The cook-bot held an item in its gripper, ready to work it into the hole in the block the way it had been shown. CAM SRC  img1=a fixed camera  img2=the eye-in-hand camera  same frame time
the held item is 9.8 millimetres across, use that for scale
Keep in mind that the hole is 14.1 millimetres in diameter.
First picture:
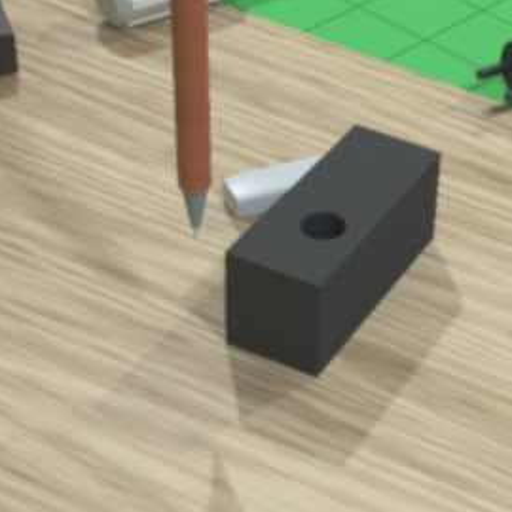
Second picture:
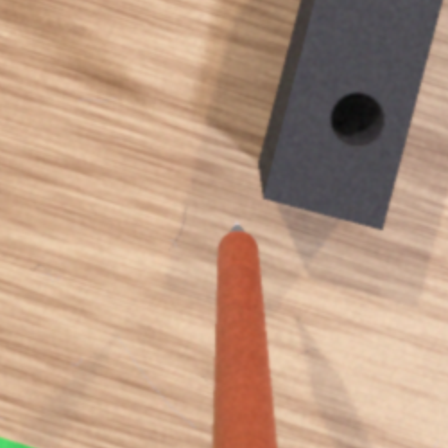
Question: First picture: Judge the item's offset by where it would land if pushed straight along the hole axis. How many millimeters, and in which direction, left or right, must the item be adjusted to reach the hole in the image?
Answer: 37.7 mm, right
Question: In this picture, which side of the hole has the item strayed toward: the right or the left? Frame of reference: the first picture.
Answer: It has strayed toward the left.
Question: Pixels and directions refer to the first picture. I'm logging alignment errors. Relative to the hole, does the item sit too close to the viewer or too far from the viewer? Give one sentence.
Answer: It sits too close to the viewer.
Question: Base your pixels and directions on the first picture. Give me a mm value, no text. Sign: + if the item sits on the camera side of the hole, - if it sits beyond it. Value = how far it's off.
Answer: 15.4
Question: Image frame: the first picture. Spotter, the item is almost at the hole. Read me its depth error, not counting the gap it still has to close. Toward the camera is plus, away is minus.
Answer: +15.4 mm
